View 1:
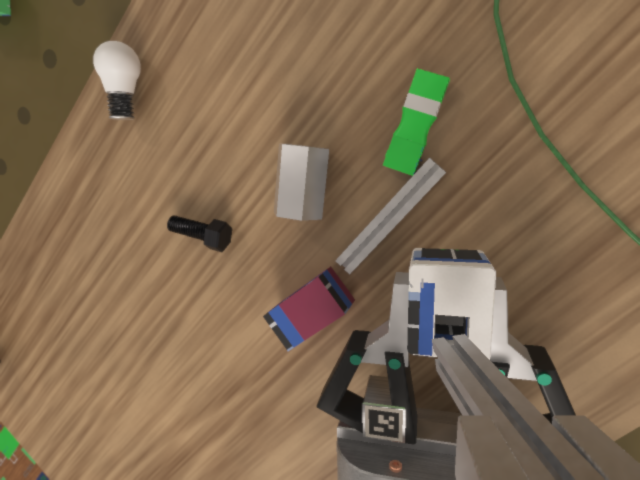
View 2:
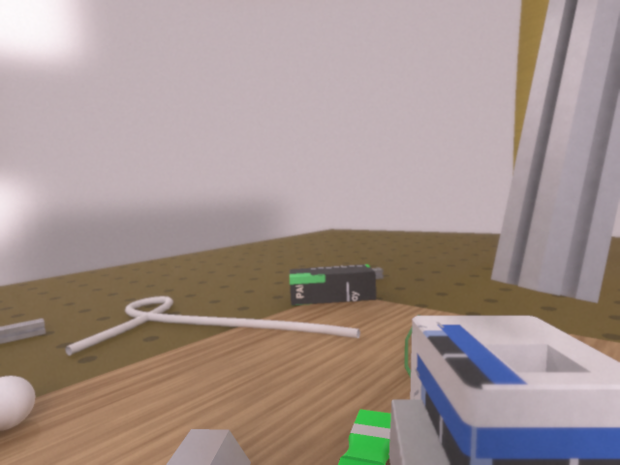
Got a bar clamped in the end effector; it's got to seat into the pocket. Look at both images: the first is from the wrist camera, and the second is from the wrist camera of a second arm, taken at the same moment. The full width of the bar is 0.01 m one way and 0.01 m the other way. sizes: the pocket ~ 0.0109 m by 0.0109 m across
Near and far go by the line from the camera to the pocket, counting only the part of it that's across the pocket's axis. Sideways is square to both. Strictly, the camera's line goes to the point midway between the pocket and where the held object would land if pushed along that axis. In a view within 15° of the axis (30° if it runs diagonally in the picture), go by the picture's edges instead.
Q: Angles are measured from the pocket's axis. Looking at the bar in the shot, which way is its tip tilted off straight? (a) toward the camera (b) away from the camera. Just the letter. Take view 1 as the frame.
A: b
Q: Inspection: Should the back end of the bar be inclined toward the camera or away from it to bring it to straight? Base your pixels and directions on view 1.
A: The back end should be inclined 3° away from the camera.
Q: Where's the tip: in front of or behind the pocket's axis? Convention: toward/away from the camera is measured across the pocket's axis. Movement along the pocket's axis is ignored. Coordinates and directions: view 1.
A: behind
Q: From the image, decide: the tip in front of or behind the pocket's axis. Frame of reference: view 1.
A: behind
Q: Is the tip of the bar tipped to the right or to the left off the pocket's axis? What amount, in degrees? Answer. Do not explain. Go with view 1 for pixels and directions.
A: left, 12°
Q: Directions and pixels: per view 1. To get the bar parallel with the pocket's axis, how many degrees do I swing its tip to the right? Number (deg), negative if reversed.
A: 12
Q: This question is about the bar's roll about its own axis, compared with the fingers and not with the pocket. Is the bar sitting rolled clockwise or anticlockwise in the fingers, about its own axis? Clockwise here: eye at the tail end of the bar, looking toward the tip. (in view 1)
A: anticlockwise
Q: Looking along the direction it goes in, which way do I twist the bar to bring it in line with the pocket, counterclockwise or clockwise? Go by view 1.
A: Twist it 10° clockwise.
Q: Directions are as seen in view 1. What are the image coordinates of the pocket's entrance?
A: [451, 331]
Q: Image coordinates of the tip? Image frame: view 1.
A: [450, 352]
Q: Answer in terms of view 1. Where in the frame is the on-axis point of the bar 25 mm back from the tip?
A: [478, 389]
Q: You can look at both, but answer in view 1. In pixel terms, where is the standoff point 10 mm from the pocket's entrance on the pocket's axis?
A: [453, 344]
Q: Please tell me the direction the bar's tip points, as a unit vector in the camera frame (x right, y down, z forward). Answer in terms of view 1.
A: [0.05, -0.09, 1.00]
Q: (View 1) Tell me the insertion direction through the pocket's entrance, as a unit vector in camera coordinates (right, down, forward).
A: [0.25, -0.17, 0.95]
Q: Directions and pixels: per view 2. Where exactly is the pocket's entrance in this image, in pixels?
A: [533, 357]
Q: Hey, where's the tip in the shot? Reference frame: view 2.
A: [540, 290]
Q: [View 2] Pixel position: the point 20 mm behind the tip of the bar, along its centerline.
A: [568, 160]
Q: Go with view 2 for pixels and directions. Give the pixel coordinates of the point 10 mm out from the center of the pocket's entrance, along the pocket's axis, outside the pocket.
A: [537, 295]
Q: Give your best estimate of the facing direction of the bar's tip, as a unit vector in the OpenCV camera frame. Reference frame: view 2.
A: [-0.20, 0.98, 0.01]
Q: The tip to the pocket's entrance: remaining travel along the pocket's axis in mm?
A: 11 mm
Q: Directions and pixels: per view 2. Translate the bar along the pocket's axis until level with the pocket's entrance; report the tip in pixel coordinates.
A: [536, 363]
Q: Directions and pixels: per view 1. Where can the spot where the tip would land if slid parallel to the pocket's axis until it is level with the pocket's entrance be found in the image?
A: [448, 337]
